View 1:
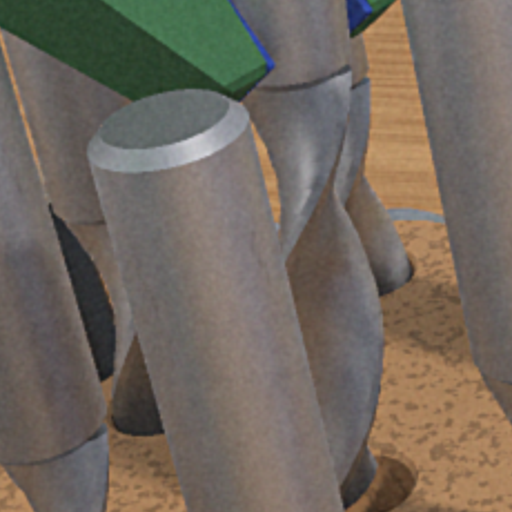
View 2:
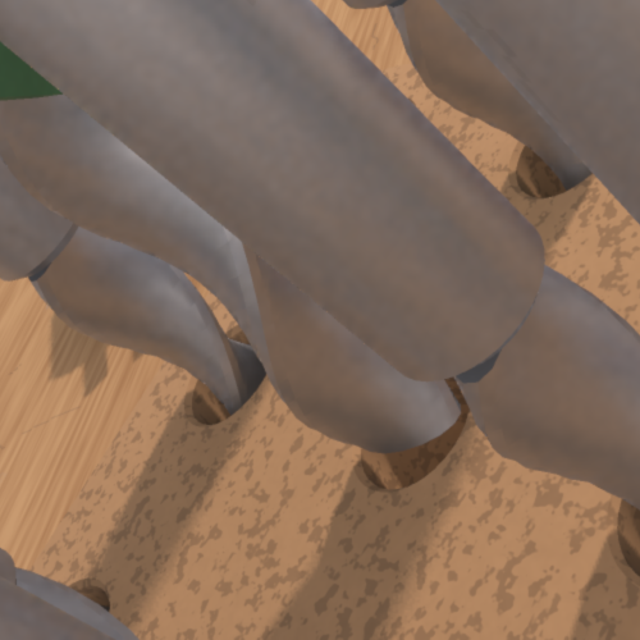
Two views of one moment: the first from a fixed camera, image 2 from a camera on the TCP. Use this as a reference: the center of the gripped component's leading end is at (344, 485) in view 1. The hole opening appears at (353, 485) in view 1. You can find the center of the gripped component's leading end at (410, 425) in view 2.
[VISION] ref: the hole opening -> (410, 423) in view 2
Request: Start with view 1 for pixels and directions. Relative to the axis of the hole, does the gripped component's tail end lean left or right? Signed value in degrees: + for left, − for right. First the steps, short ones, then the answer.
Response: Leading end at (344, 485)
50 mm back along its center line: (282, 12)
If it were straight, that would be at (233, 18)
The difference has a component of 49.1 px right
At about 11.46 px/mm, that's 49.1 / 11.46 = 4.3 mm
Its tail end leans asin(4.3 / 50) = 5° that way, so its leading end points left
Answer: -5
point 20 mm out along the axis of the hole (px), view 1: (312, 311)
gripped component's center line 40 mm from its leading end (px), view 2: (55, 109)
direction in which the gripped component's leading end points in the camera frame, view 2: [0.62, 0.64, 0.45]
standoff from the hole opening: 0.4 mm
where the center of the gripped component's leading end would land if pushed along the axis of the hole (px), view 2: (413, 428)
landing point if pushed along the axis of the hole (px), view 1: (345, 488)

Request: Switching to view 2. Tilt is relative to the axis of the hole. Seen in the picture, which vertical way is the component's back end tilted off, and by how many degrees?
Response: Up, 3°

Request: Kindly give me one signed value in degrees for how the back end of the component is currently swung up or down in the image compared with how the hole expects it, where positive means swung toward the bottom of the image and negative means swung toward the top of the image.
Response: -3°

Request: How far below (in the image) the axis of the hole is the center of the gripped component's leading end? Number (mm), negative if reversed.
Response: 0.2
